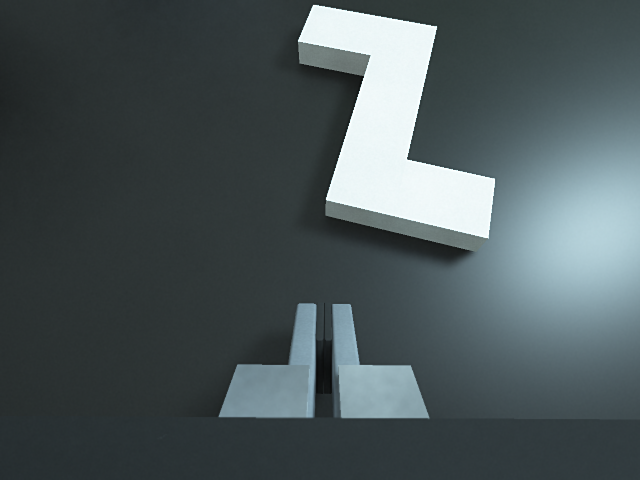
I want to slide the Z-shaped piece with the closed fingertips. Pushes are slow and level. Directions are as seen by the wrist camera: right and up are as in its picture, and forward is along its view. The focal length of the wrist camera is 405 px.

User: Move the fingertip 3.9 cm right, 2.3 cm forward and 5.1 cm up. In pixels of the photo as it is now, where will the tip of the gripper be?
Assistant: (422, 184)

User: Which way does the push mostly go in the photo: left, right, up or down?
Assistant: up

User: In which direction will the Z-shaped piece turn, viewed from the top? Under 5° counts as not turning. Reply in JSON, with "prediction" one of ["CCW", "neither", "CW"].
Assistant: {"prediction": "CCW"}
